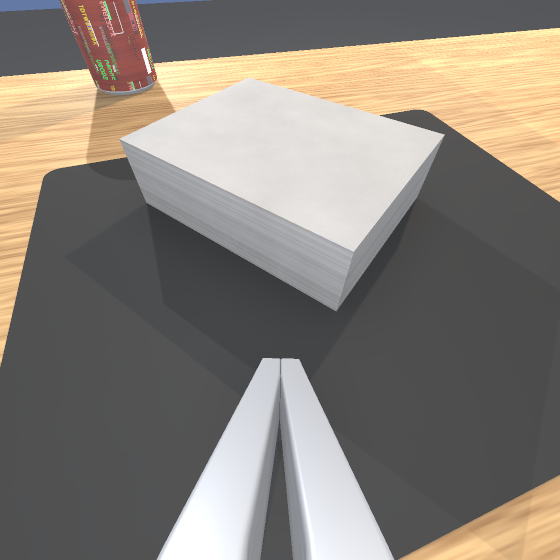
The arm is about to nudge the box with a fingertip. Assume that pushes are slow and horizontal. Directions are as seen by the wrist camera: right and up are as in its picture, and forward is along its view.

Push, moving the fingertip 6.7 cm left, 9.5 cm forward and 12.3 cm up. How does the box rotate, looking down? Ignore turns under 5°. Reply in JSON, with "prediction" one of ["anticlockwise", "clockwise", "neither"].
{"prediction": "clockwise"}

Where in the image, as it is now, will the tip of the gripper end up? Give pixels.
[193, 179]

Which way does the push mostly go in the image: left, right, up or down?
up

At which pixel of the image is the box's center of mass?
[283, 171]

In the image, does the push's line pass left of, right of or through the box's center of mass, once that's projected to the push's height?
Left of it
